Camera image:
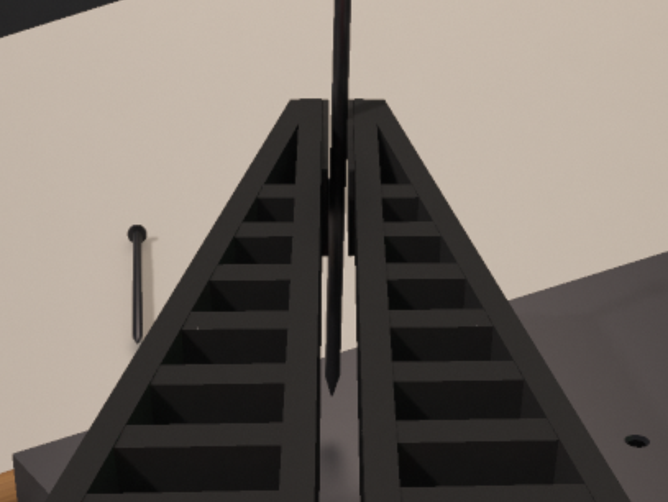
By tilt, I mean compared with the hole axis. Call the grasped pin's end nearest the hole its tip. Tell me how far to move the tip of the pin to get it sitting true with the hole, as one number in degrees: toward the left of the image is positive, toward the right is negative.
-2°
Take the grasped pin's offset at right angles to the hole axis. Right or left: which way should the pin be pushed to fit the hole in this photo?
It should be pushed to the right.
